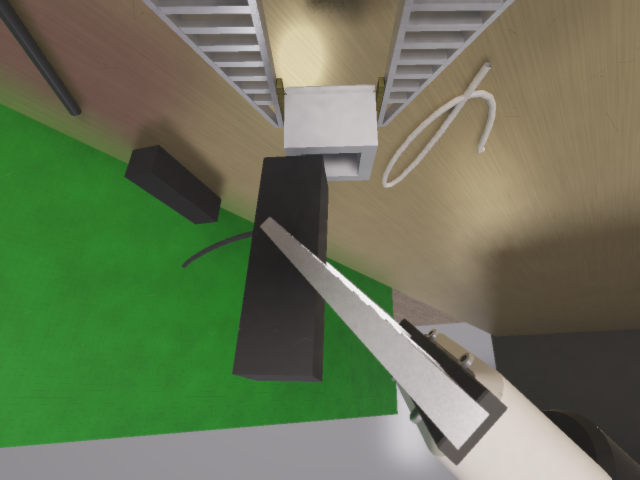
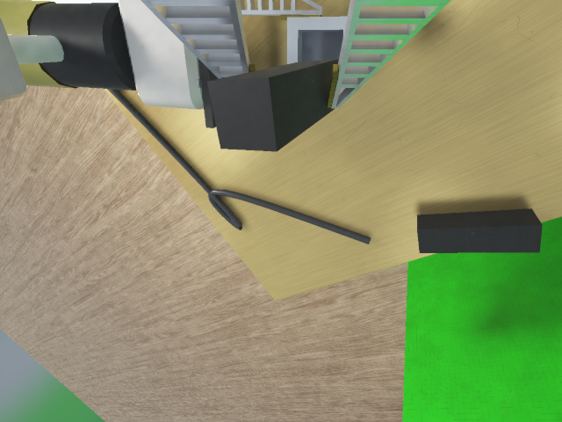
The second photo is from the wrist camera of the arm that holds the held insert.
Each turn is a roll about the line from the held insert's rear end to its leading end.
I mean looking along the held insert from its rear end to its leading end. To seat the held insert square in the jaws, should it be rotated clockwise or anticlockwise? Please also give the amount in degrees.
Clockwise, 5.6°
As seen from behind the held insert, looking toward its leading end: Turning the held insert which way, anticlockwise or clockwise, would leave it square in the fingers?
Clockwise
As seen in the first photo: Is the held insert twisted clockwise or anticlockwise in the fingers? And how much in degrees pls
Anticlockwise, 5.6°
